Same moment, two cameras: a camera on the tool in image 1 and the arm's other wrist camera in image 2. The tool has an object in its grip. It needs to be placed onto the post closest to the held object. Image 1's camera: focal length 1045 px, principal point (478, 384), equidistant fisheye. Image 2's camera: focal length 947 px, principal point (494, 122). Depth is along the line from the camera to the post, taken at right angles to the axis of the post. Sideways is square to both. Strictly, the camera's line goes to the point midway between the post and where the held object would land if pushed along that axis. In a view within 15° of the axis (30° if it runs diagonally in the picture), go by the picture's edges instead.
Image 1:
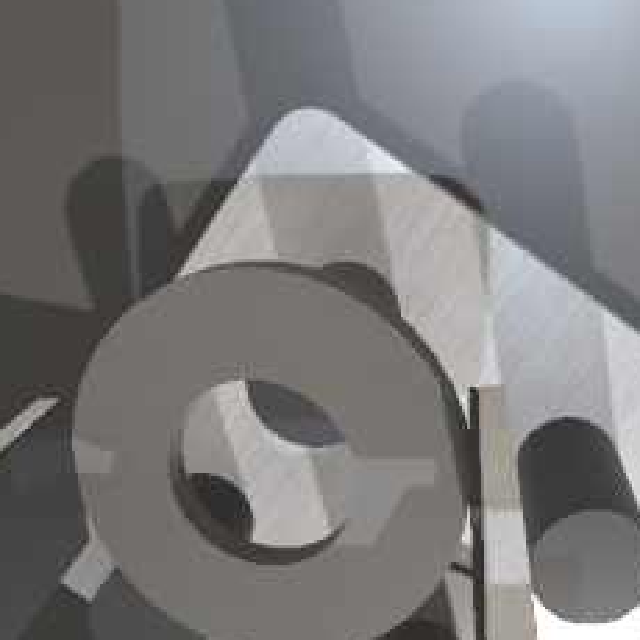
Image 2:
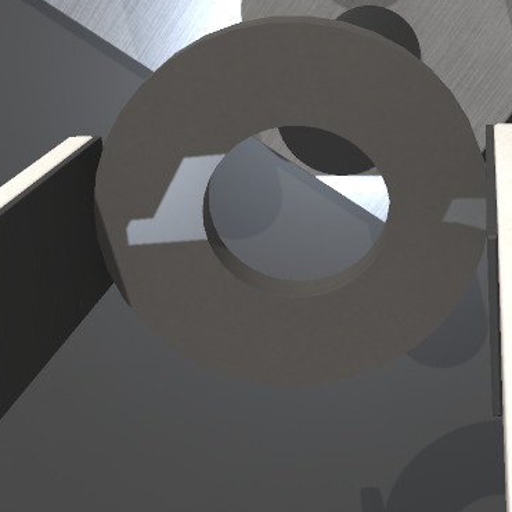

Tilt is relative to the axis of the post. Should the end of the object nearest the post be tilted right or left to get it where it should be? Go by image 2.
right

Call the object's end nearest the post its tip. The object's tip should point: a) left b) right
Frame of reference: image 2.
b

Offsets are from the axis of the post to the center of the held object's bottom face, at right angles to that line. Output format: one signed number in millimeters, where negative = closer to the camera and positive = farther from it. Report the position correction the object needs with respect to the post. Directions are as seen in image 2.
-1

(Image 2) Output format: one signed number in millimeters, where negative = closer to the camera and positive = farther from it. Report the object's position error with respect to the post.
1

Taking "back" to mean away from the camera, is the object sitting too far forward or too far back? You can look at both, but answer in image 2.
too far back

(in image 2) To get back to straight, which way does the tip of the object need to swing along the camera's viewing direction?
Toward the camera

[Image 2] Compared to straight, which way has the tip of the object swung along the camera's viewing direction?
Away from the camera

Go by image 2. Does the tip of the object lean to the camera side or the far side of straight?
It leans to the far side, by 4°.
